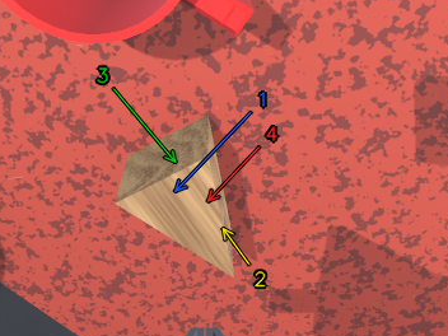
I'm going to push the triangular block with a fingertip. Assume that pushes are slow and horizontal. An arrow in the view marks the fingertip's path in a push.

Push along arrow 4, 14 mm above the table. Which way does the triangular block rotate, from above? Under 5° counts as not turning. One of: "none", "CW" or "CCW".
CW
